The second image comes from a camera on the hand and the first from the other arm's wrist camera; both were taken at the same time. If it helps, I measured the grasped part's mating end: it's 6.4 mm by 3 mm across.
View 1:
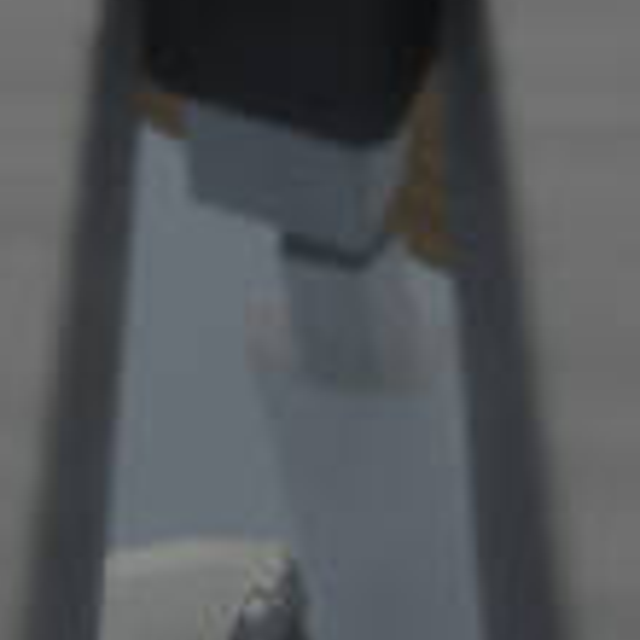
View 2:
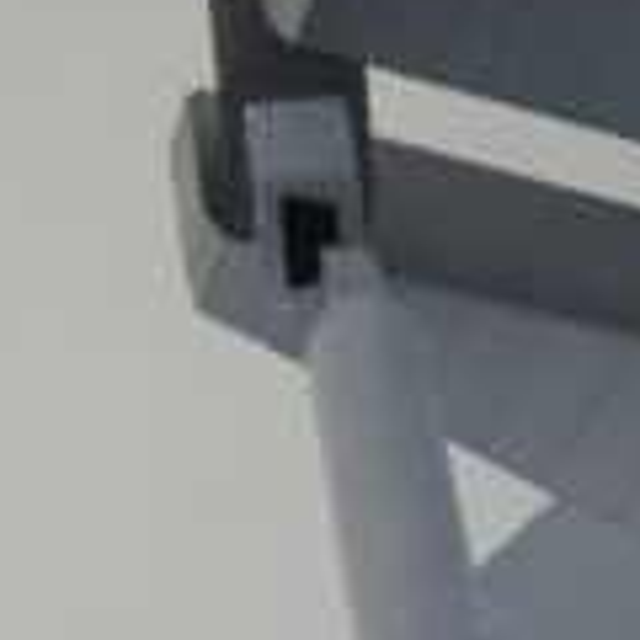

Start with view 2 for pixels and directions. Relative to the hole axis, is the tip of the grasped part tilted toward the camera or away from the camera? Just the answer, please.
toward
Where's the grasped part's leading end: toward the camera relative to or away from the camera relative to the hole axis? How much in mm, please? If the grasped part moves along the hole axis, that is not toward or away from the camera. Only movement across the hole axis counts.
away, 2.6 mm
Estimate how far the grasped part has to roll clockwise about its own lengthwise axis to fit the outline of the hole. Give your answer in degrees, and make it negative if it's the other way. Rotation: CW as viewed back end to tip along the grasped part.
0.6
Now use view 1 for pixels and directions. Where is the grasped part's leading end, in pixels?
(330, 242)
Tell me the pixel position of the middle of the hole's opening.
(297, 187)
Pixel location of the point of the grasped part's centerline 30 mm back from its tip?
(414, 636)
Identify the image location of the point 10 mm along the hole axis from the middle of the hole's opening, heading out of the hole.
(299, 318)
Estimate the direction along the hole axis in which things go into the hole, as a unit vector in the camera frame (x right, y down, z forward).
[-0.01, -0.79, -0.61]
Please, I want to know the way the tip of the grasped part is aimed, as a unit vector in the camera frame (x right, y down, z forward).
[-0.16, -0.84, -0.52]
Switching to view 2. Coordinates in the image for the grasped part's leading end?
(349, 282)
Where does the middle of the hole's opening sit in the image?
(311, 242)
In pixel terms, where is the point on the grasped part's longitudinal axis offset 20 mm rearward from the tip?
(404, 560)
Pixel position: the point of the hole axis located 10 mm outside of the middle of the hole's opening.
(327, 351)
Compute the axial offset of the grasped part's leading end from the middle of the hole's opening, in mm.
0.7 mm
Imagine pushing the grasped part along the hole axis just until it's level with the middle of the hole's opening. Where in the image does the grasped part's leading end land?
(348, 275)
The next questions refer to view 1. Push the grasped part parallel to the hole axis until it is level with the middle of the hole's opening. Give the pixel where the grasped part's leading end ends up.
(330, 233)
